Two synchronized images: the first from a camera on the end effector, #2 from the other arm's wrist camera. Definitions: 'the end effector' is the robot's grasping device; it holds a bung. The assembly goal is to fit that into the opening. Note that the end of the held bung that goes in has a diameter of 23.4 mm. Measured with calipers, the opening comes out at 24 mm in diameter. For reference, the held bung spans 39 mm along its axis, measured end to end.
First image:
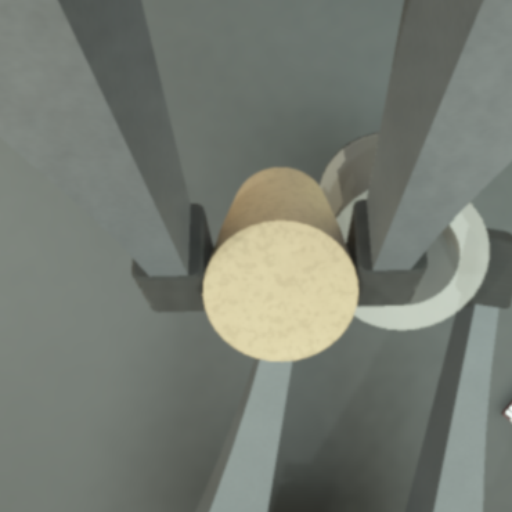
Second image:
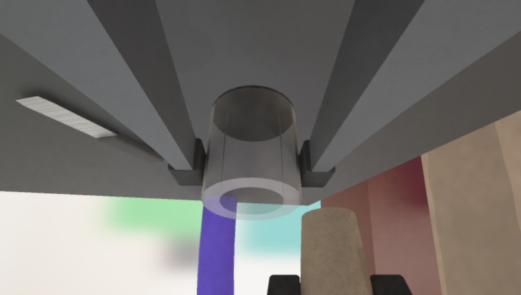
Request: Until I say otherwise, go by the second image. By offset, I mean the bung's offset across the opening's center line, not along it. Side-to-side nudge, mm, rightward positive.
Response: -28.4 mm
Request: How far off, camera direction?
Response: 11.0 mm too far from the camera.
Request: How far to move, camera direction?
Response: 11.0 mm toward the camera.
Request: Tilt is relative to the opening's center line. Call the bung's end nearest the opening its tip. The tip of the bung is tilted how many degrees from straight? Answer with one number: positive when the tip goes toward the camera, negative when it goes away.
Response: +2°
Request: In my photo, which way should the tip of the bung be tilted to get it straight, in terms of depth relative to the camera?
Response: Away from the camera
